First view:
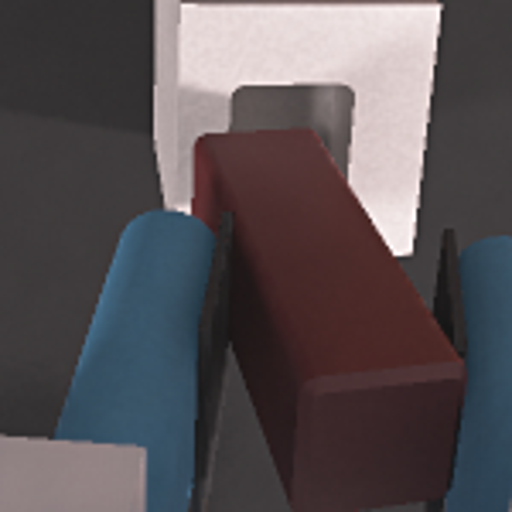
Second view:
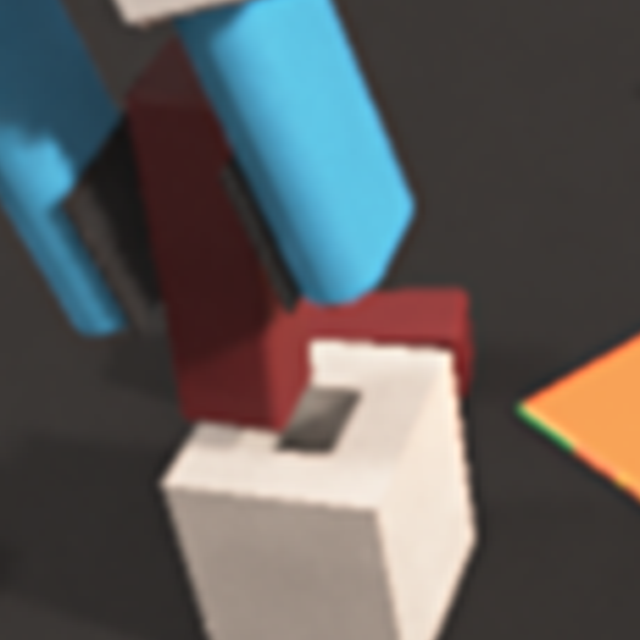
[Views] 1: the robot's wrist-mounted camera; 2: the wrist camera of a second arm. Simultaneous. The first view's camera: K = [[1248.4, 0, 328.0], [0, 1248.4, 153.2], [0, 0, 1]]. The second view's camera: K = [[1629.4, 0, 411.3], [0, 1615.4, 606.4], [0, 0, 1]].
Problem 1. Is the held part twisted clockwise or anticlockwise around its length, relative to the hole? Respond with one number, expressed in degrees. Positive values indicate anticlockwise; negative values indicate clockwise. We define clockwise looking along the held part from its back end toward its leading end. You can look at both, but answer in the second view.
0
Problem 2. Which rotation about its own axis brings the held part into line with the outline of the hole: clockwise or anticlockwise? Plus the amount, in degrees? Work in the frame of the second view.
0°
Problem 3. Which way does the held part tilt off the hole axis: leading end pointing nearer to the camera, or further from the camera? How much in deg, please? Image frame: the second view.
Further, 2°
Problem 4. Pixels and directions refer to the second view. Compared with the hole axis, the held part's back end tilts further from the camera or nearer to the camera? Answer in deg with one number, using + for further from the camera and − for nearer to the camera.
-2
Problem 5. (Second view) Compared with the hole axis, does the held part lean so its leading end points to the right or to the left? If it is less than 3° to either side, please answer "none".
Left
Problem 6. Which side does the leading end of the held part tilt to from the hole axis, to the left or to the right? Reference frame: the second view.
Left
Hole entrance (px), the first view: (290, 141)
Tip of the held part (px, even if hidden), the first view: (252, 184)
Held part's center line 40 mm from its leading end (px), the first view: (358, 400)
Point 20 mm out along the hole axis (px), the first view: (323, 228)
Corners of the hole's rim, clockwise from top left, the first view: (231, 84), (356, 84), (346, 194), (226, 198)
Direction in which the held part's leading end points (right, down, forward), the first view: [-0.27, -0.43, 0.86]
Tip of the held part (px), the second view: (249, 399)
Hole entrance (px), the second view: (298, 417)
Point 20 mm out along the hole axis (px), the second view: (271, 291)
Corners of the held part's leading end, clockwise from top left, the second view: (223, 364), (309, 378), (277, 435), (189, 420)
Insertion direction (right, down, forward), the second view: [0.12, 0.70, 0.71]
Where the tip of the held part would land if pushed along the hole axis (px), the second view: (256, 427)
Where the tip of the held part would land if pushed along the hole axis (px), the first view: (246, 164)
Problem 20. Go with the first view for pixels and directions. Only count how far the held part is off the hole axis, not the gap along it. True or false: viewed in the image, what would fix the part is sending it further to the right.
True
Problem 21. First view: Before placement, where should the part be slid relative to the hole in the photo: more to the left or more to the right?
It should be slid more to the right.
